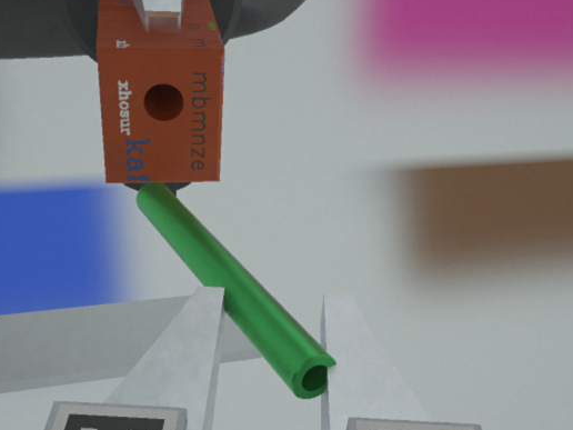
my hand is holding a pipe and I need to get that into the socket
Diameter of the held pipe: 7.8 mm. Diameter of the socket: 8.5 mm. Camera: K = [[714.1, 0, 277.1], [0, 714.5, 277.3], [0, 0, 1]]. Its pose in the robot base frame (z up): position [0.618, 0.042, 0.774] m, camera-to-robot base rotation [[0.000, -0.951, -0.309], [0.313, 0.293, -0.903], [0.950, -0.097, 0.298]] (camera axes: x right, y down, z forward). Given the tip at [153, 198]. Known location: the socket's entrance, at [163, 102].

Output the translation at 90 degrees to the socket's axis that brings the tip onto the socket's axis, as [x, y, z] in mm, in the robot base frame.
[18.2, 7.0, 2.5]
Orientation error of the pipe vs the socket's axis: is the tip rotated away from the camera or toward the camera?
Away
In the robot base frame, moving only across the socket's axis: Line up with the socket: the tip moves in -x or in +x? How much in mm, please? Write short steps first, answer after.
Move right ≈ 4.3 mm, along [0.04, 0.15, 0.99]
Move away from the camera ≈ -19.2 mm, along [-0.94, -0.33, 0.09]
x: 4.3 × 0.04 + -19.2 × -0.94 = 18.2 mm
=> +x, 18.2 mm
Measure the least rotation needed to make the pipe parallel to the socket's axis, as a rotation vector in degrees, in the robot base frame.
[-16, -5, 9]
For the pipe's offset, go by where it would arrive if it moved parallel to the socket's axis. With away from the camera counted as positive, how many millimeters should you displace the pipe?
-19.2 mm
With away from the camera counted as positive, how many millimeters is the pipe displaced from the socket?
19.2 mm
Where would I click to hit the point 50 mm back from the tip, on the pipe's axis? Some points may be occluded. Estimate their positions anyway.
[251, 307]
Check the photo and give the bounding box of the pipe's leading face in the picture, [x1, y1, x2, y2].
[136, 181, 169, 214]
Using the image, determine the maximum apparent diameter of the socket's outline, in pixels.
40 px
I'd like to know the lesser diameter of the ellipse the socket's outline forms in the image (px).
37 px
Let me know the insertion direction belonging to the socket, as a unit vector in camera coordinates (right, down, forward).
[-0.17, -0.61, 0.77]
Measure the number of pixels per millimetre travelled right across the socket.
4.7
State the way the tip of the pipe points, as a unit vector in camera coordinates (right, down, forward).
[-0.46, -0.45, 0.76]
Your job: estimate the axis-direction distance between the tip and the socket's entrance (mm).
6.8 mm
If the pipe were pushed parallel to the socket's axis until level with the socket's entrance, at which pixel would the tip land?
[151, 182]
